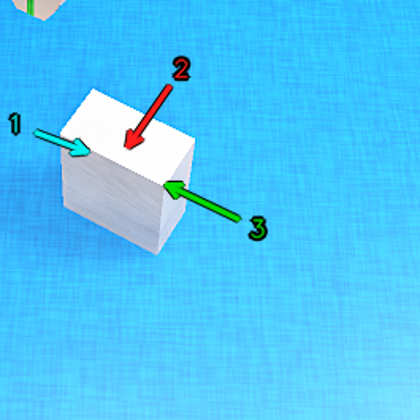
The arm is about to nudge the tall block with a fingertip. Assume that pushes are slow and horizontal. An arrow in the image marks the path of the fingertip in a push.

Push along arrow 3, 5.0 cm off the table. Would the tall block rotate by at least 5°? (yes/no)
no
